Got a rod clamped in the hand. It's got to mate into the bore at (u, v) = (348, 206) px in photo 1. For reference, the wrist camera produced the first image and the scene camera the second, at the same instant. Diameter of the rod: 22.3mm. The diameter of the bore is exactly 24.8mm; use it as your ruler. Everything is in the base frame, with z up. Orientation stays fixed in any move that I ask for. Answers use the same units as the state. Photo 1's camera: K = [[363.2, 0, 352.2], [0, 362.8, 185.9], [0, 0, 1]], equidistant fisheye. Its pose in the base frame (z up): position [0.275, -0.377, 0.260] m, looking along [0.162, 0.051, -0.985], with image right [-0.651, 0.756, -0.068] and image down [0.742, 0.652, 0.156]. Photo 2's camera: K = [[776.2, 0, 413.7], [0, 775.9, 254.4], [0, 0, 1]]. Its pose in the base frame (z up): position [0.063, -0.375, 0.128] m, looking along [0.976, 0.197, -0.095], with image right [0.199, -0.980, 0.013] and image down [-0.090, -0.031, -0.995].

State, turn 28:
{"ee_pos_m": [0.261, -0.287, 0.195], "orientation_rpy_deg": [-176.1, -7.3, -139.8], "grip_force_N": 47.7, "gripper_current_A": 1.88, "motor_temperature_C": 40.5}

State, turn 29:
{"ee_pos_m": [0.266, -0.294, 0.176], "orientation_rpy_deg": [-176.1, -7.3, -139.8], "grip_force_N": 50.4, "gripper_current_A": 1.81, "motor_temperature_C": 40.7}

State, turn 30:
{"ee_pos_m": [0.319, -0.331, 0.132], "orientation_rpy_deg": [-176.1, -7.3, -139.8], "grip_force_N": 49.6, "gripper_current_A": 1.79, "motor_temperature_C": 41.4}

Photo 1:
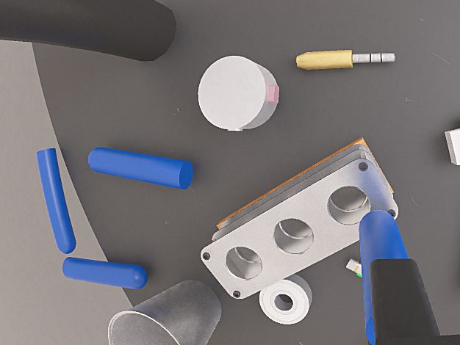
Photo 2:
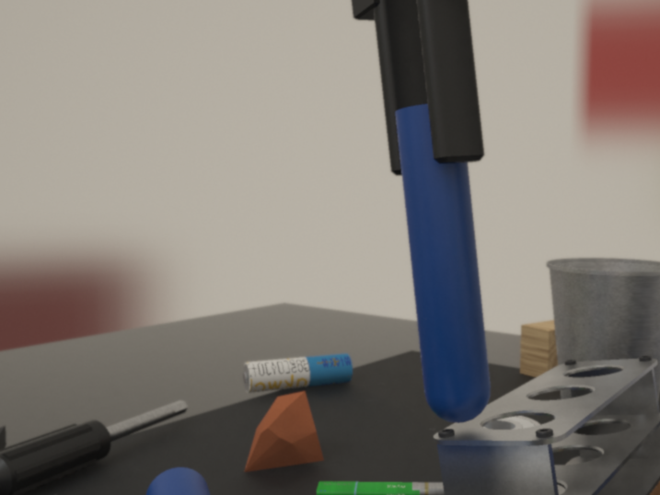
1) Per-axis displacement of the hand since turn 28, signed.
[0.058, -0.044, -0.063]
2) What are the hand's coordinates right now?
[0.319, -0.331, 0.132]
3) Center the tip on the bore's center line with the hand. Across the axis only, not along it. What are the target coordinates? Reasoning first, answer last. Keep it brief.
Now at [0.319, -0.331, 0.132]
Move by [0.004, -0.019, 0.003]
x: 0.319 + 0.004 = 0.323
y: -0.331 - 0.019 = -0.350
z: 0.132 + 0.003 = 0.135
Answer: [0.323, -0.350, 0.135]
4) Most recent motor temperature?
41.4 C
